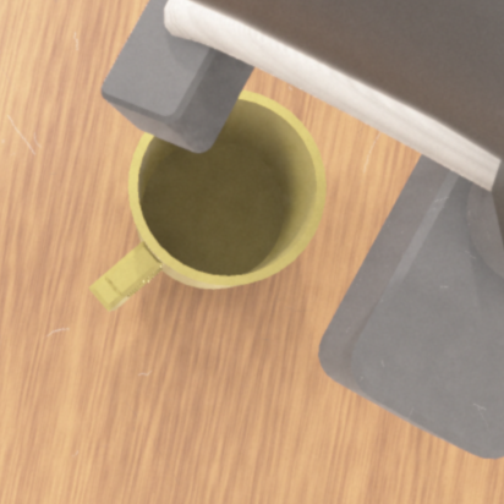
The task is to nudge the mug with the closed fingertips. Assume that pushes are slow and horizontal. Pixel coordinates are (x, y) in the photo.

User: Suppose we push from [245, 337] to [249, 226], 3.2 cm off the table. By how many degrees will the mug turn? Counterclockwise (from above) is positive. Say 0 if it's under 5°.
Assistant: 33
